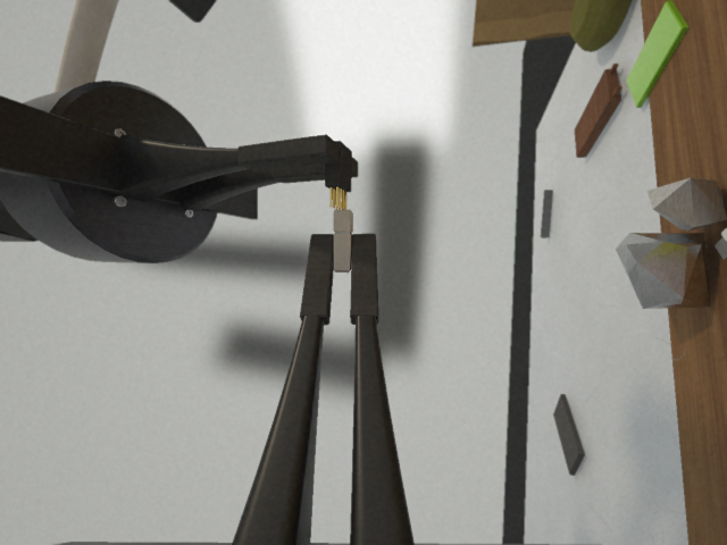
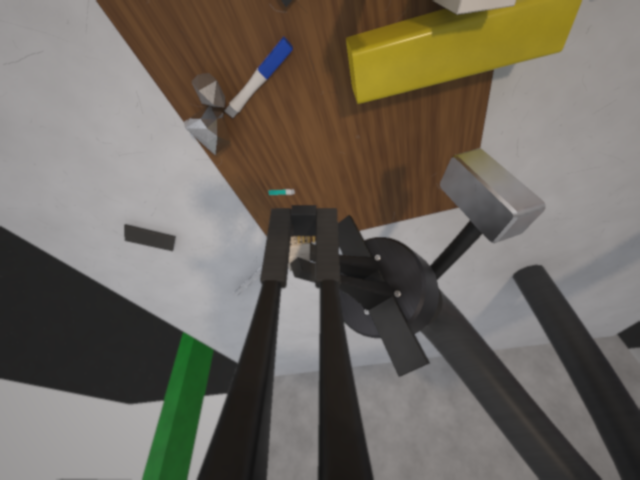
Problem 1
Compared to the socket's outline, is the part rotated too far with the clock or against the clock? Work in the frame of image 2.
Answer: with
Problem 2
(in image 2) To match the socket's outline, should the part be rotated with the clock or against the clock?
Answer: against
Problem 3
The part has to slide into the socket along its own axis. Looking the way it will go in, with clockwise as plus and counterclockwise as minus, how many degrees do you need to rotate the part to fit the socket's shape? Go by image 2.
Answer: -18°
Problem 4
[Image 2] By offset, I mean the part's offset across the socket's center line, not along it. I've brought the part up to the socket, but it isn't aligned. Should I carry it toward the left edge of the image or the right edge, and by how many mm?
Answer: The left edge, 4.6 mm
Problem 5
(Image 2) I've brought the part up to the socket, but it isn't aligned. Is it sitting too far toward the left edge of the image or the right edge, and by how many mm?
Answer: The right edge, 4.6 mm
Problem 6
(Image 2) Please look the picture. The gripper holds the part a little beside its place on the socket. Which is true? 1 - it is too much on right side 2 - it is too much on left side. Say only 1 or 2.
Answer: 1
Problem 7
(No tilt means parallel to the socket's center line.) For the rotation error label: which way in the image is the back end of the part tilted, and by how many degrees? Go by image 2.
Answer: Left, 4°
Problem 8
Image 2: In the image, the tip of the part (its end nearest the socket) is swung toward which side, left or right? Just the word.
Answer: right
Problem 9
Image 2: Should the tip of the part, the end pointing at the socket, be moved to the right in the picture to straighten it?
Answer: No
